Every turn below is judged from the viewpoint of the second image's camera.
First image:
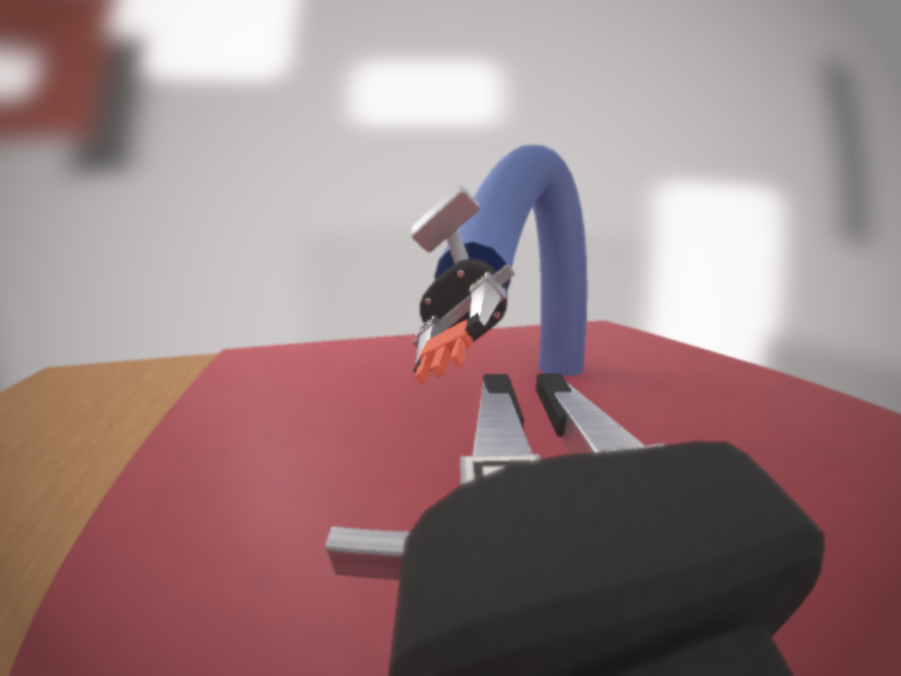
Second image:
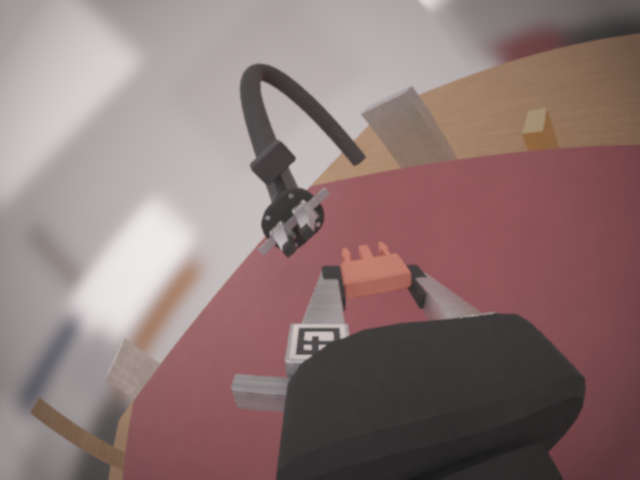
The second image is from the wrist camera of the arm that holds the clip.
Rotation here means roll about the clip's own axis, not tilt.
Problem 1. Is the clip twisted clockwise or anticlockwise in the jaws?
Anticlockwise
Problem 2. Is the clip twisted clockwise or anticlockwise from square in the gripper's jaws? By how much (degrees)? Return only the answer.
10° anticlockwise
